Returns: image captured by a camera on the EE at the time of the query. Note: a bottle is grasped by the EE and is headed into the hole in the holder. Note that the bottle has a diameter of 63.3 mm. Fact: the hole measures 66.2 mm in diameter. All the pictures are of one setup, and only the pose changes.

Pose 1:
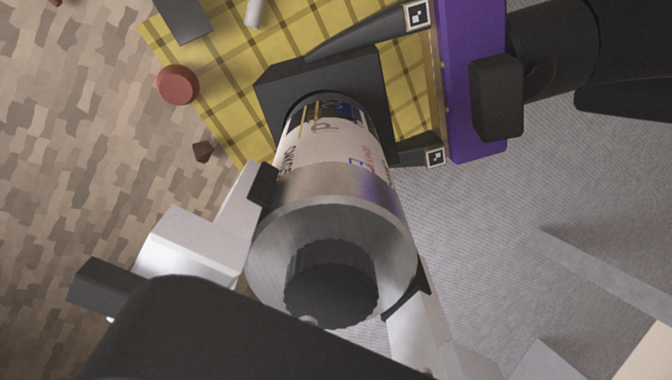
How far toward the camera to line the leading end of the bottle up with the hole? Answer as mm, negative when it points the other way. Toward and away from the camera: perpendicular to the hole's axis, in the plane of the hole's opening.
-2
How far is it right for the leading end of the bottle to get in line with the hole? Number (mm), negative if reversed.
-2
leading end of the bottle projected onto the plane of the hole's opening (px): (329,132)
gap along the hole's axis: 10 mm

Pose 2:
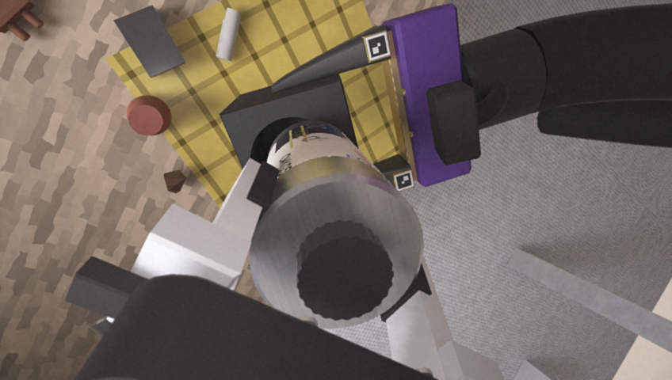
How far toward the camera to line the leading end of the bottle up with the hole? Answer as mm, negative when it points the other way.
-2
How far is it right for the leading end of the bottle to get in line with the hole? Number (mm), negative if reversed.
-12
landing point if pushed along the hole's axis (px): (312,160)
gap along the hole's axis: 7 mm

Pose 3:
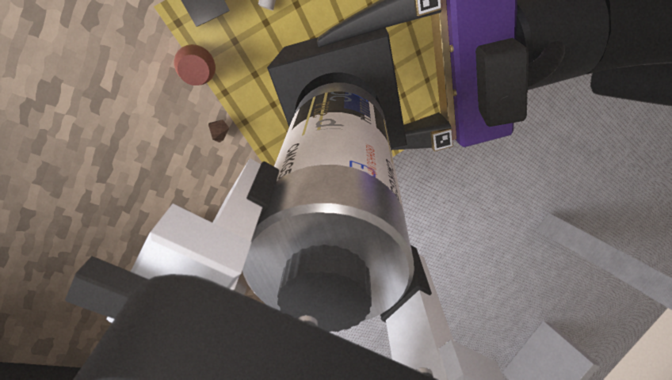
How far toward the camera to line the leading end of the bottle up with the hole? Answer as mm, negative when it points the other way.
-3
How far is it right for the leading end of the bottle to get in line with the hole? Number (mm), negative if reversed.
-2
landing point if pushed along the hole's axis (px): (340,113)
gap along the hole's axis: 27 mm

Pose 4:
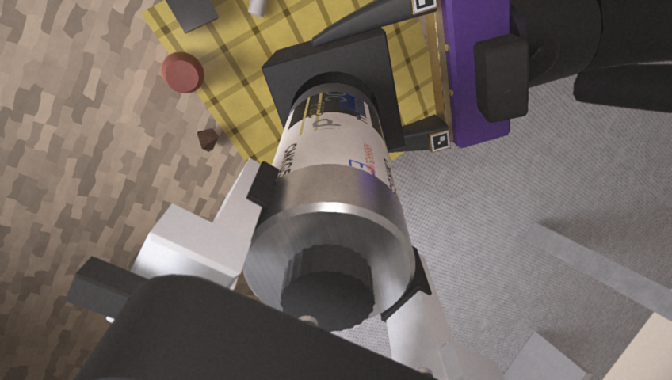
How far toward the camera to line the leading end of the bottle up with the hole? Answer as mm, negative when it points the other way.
0
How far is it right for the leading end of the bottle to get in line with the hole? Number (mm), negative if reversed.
1
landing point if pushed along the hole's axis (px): (333,118)
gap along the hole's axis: 20 mm

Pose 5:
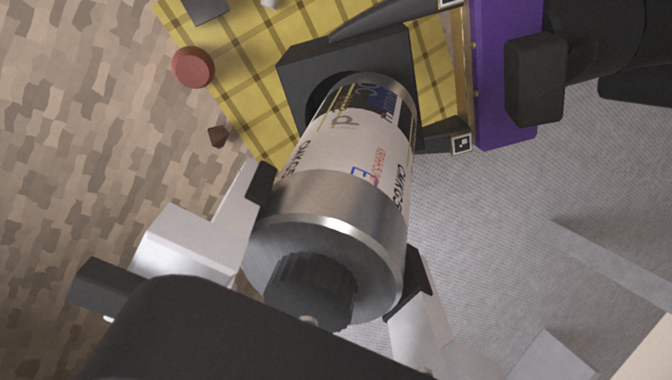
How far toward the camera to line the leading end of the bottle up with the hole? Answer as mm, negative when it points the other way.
-3
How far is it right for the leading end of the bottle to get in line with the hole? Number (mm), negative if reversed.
-12
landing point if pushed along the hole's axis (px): (368,112)
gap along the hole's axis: 10 mm

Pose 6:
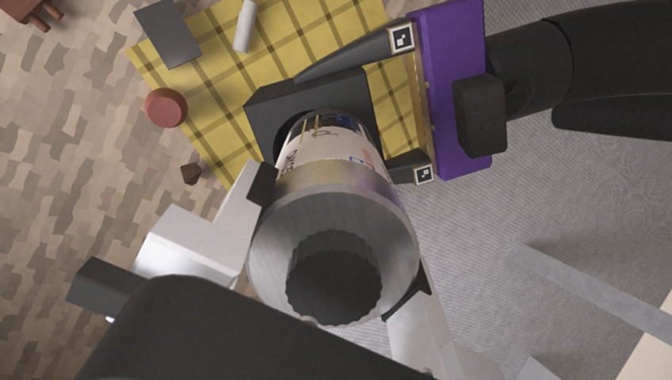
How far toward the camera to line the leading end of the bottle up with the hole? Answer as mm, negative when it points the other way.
-4
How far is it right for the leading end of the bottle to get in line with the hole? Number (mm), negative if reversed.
-8
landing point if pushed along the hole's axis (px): (328,149)
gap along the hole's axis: 7 mm

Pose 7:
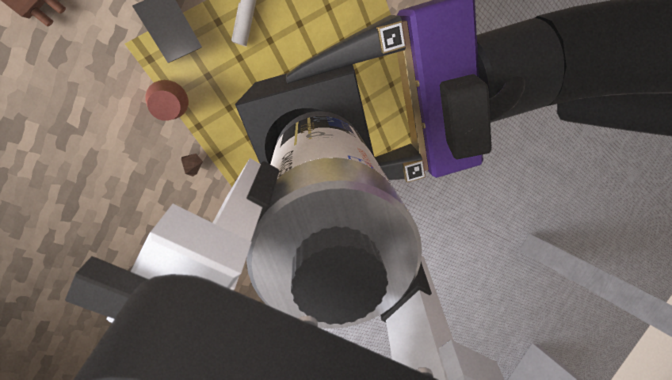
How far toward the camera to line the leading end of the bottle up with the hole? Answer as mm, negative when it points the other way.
-4
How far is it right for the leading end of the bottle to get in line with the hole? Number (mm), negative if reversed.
-9
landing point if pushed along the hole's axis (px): (320,147)
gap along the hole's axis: 14 mm
